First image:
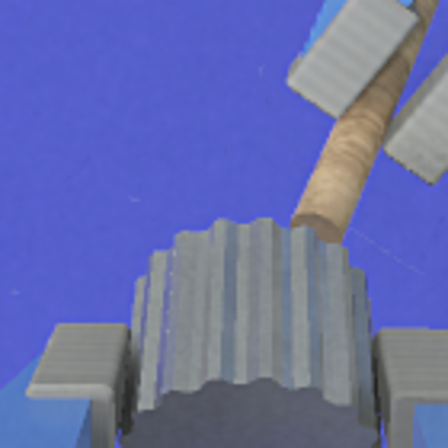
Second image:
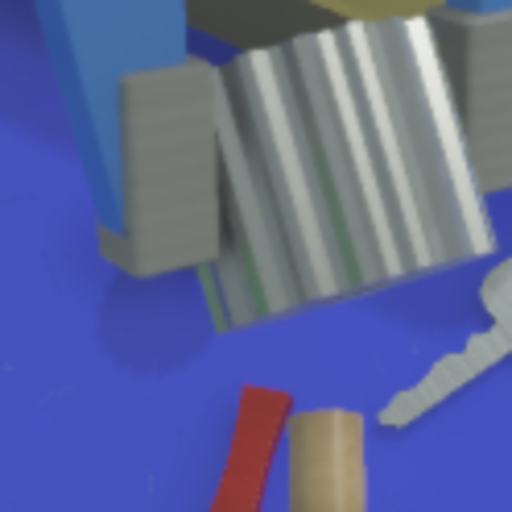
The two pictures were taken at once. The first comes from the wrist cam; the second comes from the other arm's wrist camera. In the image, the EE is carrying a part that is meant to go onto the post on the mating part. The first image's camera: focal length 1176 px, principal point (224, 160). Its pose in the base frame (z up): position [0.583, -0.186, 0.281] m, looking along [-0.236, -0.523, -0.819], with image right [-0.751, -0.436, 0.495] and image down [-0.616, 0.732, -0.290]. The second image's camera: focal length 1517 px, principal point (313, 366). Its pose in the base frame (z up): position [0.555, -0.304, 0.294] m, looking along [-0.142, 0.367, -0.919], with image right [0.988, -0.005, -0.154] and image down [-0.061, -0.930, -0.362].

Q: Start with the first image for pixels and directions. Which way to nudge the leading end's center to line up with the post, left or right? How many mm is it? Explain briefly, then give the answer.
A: Leading end at (252, 299), post at (316, 231)
Gap along the axis ≈ 11.9 mm
Pushed straight on, it lands at (286, 224)
Its miss has a component of 30.3 px left
Scale that way ≈ 8.3 px/mm
Offset = 30.3 / 8.3 = 3.7 mm
=> Right, 3.7 mm
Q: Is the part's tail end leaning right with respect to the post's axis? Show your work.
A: Leading end at (252, 299)
10 mm back along its center line: (251, 369)
If it were straight, that would be at (221, 368)
The difference has a component of 28.4 px right
At about 9.2 px/mm, that's 28.4 / 9.2 = 3.1 mm
Its tail end leans asin(3.1 / 10) = 18° that way, so its leading end points left
=> Yes
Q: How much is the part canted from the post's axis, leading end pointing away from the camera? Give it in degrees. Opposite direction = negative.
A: +9
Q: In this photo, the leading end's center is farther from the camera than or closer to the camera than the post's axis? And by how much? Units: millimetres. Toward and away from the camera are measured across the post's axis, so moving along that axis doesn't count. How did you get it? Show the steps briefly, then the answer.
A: The first image: leading end at (252, 299), post at (316, 231)
The second image: leading end at (356, 293), post at (325, 418)
Let g be the gap along the axis, d the offset away from the first image's camera, and s the offset to the right in the first image
s ≈ -3.6 mm
In the first image it looks 10.0 mm out along the axis: 0.78 g + 0.62 d + 0.01 s = 10.0
In the second image it looks 11.3 mm out along the axis: 0.98 g - 0.19 d + 0.05 s = 11.3
Solving: g = 11.9 mm, d = 1.2 mm
=> Farther, 1.2 mm
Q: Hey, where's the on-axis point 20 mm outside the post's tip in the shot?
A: (259, 363)
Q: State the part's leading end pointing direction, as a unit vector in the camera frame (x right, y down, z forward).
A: [0.03, -0.68, 0.73]
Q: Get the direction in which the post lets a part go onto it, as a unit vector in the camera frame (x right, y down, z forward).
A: [0.36, -0.68, 0.64]
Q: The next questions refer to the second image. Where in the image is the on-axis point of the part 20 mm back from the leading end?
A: (294, 82)
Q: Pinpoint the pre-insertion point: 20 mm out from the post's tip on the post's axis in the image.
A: (318, 202)
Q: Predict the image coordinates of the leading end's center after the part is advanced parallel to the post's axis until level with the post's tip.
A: (360, 421)
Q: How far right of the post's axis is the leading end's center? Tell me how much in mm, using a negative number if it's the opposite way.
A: +3.2
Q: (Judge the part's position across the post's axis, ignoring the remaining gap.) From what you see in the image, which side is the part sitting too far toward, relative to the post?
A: The right
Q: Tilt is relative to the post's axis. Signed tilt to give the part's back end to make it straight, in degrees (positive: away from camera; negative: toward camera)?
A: +14°
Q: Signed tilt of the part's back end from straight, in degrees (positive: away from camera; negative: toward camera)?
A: -14°
